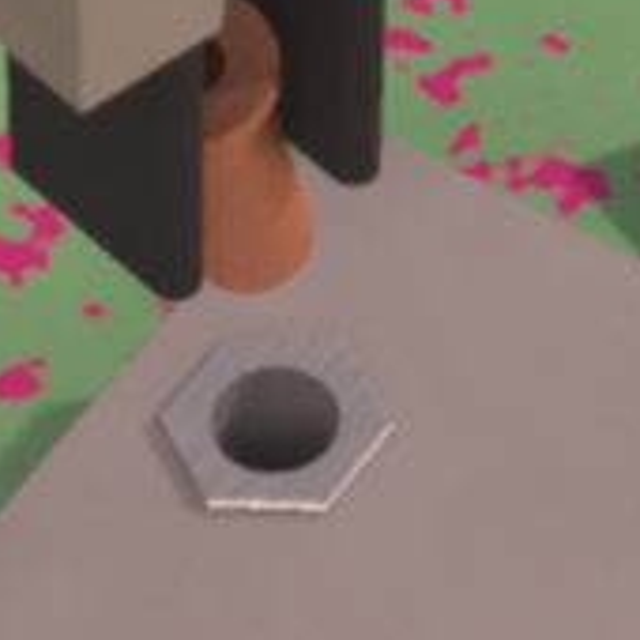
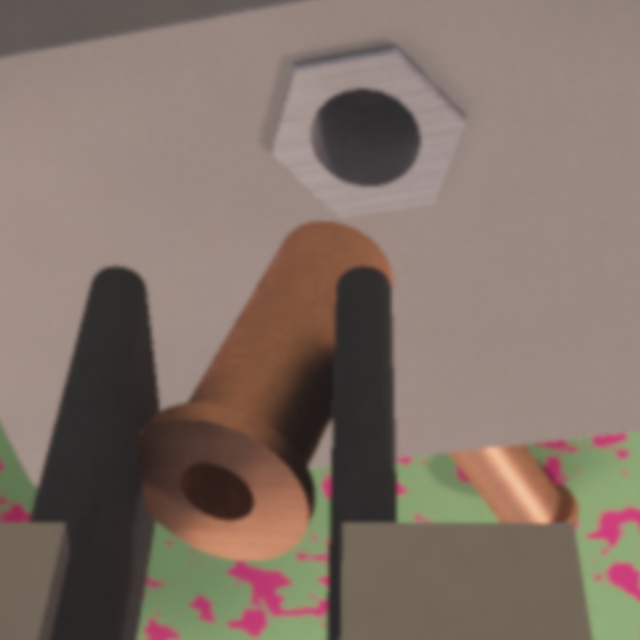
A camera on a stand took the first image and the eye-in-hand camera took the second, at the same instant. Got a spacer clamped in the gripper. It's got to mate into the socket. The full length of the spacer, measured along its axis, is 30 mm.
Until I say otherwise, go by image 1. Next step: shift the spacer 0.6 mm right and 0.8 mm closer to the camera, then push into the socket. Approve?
No. Swing the spacer's rear end 8 deg right and 9 deg farther from the camera, pivoting on its tip. Then make that move, and push it straight in.
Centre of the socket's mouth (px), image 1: (275, 419)
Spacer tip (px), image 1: (252, 236)
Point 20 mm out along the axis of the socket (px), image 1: (263, 288)
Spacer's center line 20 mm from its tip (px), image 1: (211, 126)
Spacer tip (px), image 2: (335, 271)
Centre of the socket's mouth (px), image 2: (365, 138)
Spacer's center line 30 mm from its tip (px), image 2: (218, 489)
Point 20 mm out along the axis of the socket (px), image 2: (343, 241)
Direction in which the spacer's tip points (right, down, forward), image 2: [0.30, -0.64, 0.71]
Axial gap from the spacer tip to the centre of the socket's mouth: 26.6 mm
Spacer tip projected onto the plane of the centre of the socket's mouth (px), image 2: (365, 131)
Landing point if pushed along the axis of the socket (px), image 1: (268, 413)
